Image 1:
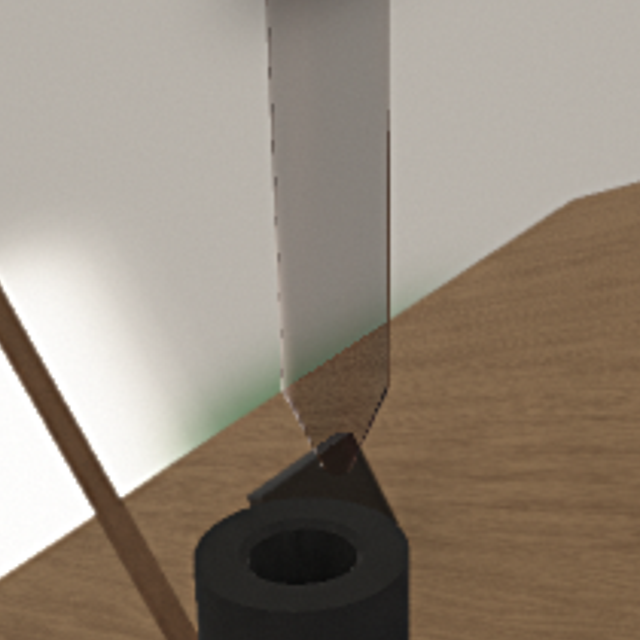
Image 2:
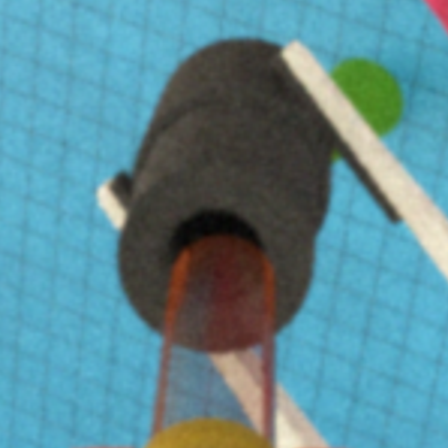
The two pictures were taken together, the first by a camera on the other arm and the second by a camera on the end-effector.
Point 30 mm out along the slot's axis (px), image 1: [292, 251]
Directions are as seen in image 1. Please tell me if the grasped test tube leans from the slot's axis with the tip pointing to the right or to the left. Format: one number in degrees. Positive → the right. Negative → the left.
0
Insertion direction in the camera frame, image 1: [0.00, 0.94, 0.35]
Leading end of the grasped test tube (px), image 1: [337, 468]
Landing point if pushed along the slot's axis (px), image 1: [338, 539]
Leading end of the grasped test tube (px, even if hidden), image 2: [225, 251]
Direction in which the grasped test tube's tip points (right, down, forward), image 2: [-0.01, -0.36, 0.93]
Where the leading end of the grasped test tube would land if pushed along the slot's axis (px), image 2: [230, 227]
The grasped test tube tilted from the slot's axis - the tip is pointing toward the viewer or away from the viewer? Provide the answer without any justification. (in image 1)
Away
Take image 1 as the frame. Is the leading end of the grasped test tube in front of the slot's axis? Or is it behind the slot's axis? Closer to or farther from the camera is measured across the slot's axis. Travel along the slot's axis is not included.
Behind
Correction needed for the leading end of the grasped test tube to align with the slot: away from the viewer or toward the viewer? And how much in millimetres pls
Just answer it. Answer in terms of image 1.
Toward, 2 mm
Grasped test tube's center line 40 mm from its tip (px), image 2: [213, 433]
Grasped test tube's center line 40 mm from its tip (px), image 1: [329, 45]
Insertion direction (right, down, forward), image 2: [0.03, -0.32, 0.95]
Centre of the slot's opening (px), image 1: [302, 549]
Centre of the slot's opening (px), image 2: [215, 260]
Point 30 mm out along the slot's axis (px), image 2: [191, 368]
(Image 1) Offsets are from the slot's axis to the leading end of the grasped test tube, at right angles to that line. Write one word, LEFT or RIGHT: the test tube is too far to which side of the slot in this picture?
RIGHT
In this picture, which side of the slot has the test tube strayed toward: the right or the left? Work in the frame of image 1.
It has strayed toward the right.
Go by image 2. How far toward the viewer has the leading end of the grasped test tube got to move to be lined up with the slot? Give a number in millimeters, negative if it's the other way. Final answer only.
-4
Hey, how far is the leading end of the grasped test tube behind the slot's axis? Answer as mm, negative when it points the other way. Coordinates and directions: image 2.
-4
